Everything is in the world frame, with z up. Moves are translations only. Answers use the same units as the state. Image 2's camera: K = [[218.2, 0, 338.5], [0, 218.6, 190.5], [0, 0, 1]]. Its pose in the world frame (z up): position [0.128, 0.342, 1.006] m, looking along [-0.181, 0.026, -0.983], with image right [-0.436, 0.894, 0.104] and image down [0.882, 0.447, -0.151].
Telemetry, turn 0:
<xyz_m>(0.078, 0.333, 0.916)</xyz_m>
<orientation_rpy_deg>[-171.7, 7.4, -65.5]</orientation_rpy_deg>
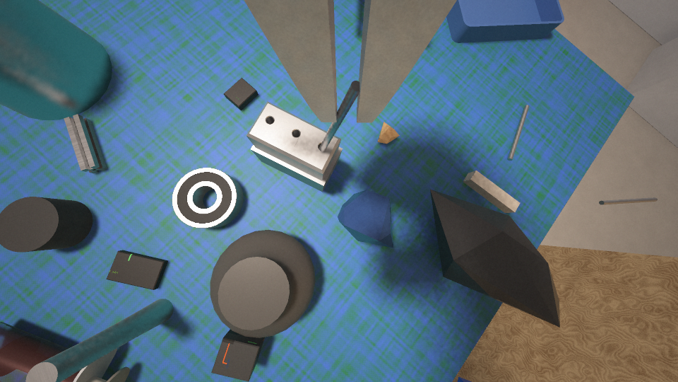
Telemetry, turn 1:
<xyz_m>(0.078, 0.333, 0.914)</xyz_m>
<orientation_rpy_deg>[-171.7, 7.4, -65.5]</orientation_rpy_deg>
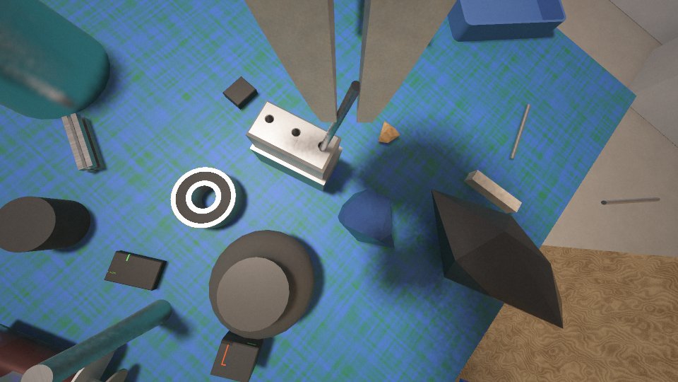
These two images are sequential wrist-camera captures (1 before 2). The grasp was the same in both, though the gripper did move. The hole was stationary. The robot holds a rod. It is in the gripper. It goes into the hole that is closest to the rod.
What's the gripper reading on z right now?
0.914

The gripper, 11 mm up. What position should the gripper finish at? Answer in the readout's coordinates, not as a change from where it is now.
(0.078, 0.333, 0.925)
